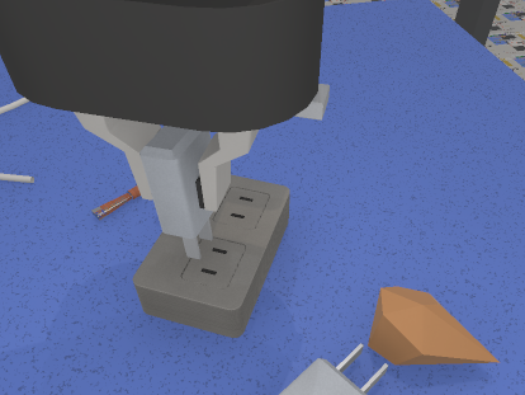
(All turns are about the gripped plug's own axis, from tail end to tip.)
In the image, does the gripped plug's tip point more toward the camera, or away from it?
Away
